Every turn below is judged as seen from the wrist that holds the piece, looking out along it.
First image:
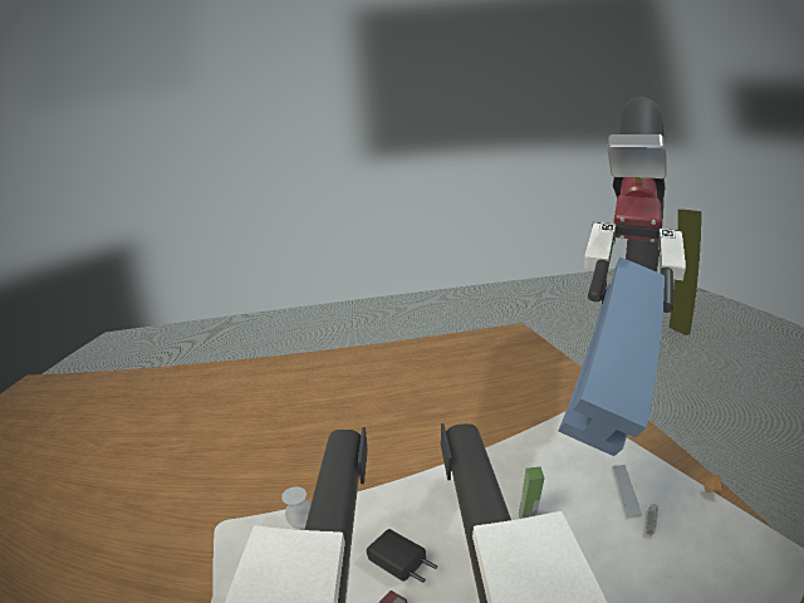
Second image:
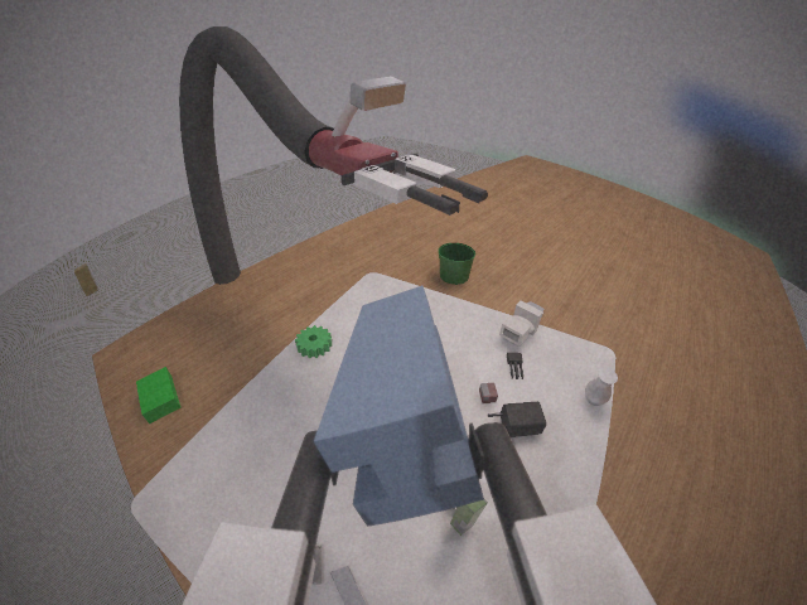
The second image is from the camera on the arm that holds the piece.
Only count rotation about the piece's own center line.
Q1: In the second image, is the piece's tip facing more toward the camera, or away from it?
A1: away
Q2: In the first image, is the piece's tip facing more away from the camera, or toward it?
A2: toward
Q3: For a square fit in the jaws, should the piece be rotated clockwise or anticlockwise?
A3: clockwise
